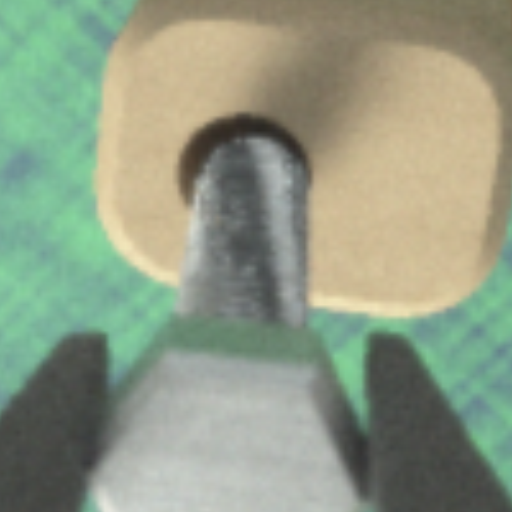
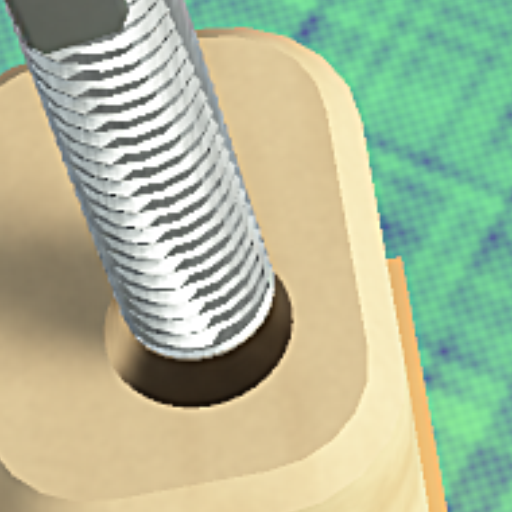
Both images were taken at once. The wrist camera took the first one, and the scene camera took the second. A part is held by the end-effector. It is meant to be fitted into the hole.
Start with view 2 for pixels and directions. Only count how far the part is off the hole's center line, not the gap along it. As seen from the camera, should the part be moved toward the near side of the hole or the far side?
near

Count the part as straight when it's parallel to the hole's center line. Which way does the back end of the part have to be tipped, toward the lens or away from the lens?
Toward the lens

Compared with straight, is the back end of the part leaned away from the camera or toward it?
Away from the camera

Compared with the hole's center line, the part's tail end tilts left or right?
Left

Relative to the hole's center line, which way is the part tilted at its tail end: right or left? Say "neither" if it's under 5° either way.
neither
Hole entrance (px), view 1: (244, 177)
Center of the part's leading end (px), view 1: (253, 189)
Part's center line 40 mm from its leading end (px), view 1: (232, 427)
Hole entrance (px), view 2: (198, 325)
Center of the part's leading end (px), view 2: (199, 297)
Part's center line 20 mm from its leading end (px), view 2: (119, 69)
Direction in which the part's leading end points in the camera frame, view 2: [0.08, 0.60, 0.80]
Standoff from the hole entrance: 1.3 mm
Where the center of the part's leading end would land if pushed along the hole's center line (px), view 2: (202, 310)
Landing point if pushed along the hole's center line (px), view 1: (254, 183)

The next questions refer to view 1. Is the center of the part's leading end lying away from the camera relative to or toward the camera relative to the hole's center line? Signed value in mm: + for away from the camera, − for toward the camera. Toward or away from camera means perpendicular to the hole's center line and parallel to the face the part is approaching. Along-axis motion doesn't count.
0.2
